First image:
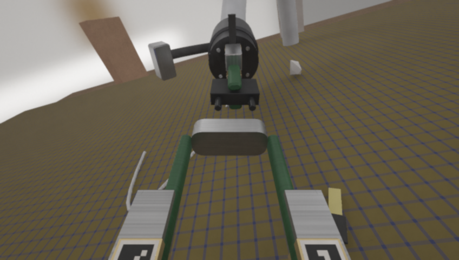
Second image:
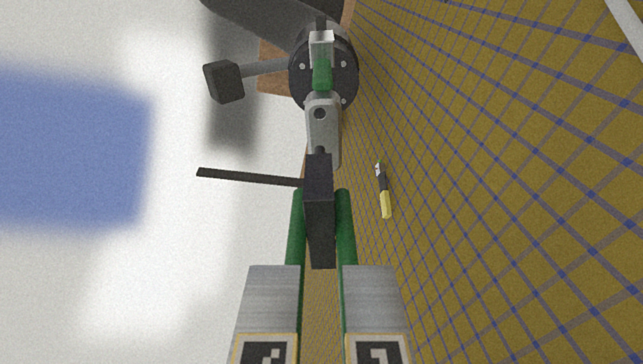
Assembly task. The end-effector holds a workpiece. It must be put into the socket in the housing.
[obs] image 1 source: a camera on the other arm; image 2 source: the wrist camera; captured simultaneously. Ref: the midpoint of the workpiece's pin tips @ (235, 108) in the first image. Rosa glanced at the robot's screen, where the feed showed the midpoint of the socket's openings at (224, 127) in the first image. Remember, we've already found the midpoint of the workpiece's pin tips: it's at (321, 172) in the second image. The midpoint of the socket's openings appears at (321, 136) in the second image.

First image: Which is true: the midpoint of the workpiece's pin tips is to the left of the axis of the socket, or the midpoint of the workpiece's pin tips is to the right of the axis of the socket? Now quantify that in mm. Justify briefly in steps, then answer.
Leading end at (235, 108), socket at (224, 127)
Gap along the axis ≈ 25.5 mm
Pushed straight in, it lands at (236, 126)
Its miss has a component of 11.2 px to the right
Scale that way ≈ 1.33 px/mm
Offset = 11.2 / 1.33 = 8.4 mm
=> Right, 8.4 mm

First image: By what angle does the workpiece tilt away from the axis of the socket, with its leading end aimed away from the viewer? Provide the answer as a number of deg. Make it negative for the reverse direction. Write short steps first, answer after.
Leading end at (235, 108)
30 mm back along its center line: (234, 91)
If it were straight, that would be at (234, 91)
The difference has a component of 0.1 px away from the viewer
At about 0.93 px/mm, that's 0.1 / 0.93 = 0.1 mm
Its tail end leans asin(0.1 / 30) = 0° that way
=> 0
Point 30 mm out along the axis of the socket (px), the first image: (225, 106)
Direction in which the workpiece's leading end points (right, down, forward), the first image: [0.00, 0.62, -0.78]
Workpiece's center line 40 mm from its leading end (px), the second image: (321, 225)
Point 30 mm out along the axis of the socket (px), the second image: (321, 164)
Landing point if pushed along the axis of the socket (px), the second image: (321, 148)

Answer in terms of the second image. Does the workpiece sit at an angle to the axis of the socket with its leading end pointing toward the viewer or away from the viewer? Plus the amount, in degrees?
0°

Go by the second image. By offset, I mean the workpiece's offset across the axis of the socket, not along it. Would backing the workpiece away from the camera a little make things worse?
Yes

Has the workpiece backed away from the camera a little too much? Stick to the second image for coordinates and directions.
Yes
